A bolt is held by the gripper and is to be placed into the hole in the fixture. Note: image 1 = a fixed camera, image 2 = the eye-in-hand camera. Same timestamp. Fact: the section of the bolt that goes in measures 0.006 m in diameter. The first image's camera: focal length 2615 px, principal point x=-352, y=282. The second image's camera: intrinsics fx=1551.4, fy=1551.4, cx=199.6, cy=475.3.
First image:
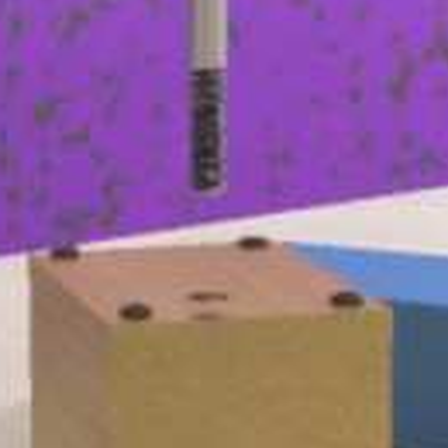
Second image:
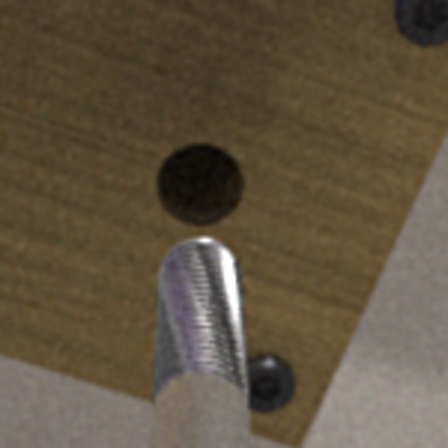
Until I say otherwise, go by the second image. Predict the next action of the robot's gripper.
It's lined up and straight, so slide it straight in.
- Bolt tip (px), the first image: x=207, y=191
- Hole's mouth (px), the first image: x=208, y=296
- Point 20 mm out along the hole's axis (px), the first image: x=207, y=175
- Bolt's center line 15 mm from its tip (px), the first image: x=207, y=99
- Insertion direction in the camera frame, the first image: [0.05, 0.98, 0.20]
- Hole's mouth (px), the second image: x=200, y=185
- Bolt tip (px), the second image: x=200, y=274
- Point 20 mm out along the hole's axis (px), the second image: x=200, y=290
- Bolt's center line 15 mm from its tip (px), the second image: x=200, y=373
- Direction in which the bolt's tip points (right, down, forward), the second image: [0.00, -0.52, 0.85]
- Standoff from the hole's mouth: 17 mm
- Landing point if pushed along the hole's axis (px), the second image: x=200, y=185
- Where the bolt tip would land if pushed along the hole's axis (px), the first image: x=208, y=296
